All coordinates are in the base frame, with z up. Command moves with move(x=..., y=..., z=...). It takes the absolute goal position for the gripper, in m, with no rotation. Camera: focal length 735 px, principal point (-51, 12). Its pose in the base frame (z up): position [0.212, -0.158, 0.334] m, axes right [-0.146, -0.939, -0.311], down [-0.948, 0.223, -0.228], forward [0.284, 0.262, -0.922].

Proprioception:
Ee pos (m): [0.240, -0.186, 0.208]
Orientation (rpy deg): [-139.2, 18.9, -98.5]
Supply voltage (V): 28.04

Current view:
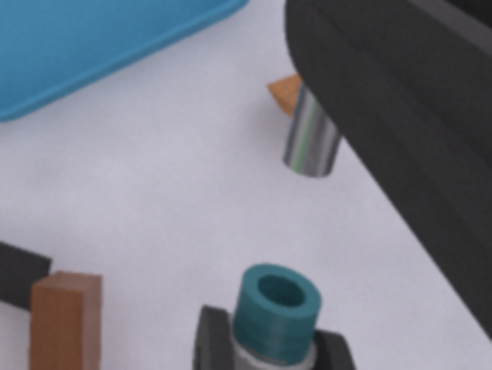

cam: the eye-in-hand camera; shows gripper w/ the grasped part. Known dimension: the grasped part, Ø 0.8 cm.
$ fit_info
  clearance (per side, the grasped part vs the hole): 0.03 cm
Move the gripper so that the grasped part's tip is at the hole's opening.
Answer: move(x=0.218, y=-0.178, z=0.189)
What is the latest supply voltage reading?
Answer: 28.04 V
